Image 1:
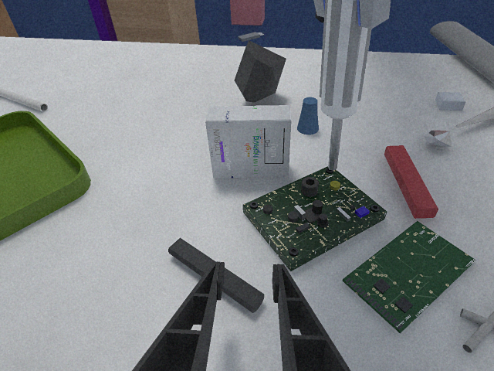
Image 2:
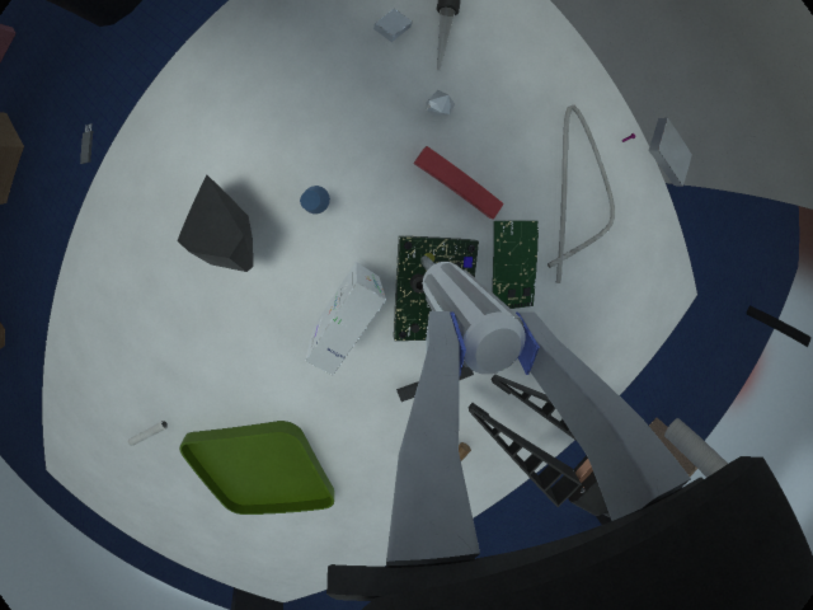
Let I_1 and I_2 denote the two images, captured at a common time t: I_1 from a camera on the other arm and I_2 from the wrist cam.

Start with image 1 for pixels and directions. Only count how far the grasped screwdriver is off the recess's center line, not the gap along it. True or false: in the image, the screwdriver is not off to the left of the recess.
True
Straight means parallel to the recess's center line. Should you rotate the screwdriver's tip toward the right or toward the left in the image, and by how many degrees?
Toward the left, 2.2°
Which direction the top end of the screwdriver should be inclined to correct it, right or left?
It should be inclined to the right.
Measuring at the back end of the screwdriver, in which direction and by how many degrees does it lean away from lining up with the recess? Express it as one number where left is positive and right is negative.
+2.2°
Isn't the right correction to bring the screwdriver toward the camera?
Yes
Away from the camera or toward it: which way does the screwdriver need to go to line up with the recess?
toward
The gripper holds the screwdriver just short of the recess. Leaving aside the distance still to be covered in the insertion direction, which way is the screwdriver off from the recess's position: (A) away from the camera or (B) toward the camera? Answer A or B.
A
